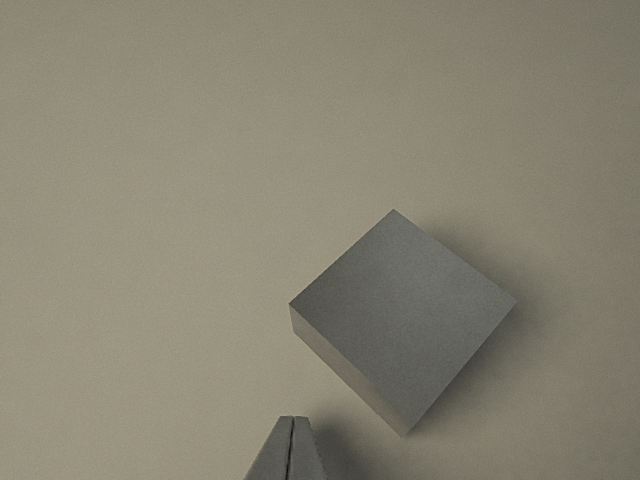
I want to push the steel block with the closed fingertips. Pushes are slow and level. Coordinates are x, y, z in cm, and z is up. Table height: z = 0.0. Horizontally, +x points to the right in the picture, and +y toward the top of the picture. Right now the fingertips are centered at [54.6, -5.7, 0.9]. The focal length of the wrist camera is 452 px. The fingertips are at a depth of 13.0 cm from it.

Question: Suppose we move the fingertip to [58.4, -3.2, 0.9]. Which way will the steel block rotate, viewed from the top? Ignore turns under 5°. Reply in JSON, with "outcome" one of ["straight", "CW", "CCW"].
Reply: {"outcome": "CCW"}

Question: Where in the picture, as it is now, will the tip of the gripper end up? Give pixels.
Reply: [416, 339]

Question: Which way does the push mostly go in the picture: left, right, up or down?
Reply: right
